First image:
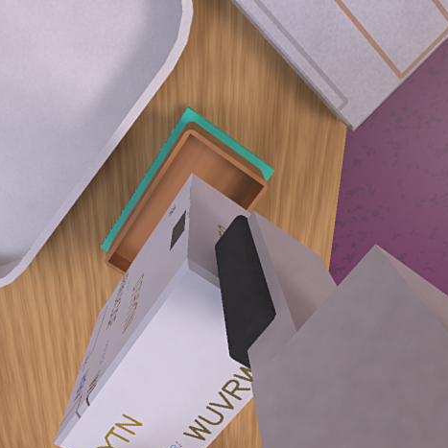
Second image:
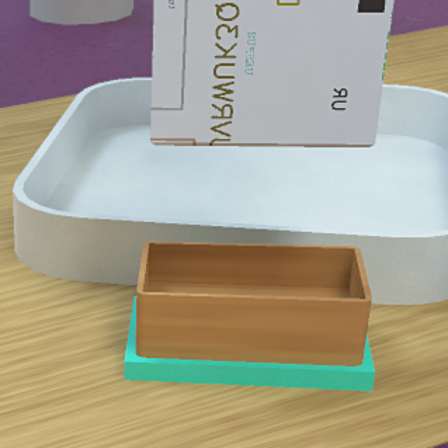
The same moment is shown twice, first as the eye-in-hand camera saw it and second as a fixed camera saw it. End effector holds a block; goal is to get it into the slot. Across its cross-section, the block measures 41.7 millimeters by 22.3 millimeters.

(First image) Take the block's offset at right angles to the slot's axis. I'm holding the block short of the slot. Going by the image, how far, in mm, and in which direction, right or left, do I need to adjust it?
0.6 mm, left
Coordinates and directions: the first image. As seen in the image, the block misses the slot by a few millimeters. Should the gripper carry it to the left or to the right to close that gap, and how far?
To the left, 0.6 mm
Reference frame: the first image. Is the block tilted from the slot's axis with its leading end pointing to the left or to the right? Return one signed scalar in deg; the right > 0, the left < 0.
0
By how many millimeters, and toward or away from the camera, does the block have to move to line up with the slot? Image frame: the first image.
1.1 mm toward the camera.
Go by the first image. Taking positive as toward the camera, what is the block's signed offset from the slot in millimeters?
-1.1 mm
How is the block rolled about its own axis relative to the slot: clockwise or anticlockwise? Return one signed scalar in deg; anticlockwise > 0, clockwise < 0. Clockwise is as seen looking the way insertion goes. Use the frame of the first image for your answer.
0
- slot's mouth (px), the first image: (183, 225)
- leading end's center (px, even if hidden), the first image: (181, 269)
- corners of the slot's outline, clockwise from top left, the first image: (190, 133), (264, 186), (176, 304), (107, 261)
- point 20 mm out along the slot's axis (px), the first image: (181, 249)
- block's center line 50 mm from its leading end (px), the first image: (173, 384)
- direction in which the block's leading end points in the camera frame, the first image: [0.03, -0.50, 0.86]
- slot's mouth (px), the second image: (251, 269)
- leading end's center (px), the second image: (259, 129)
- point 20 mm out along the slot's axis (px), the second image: (258, 179)
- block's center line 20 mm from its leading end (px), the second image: (267, 26)
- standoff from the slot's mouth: 30.8 mm
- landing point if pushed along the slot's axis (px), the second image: (248, 271)
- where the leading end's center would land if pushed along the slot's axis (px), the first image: (184, 229)
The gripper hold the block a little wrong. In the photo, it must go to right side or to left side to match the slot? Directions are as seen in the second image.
Right side
